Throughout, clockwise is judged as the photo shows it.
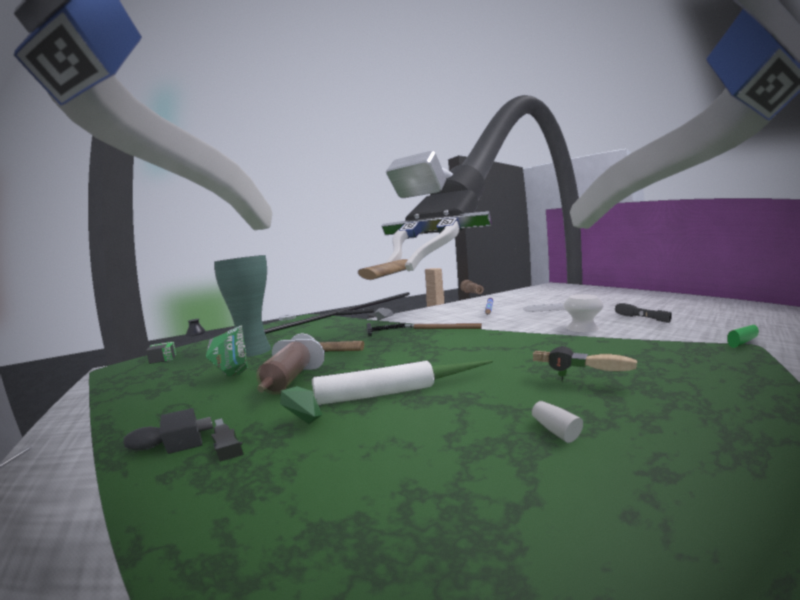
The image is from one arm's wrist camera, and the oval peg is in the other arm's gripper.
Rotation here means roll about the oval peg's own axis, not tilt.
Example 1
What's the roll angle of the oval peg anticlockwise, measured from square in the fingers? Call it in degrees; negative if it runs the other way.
-16

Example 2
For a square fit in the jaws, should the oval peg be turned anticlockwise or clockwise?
Anticlockwise
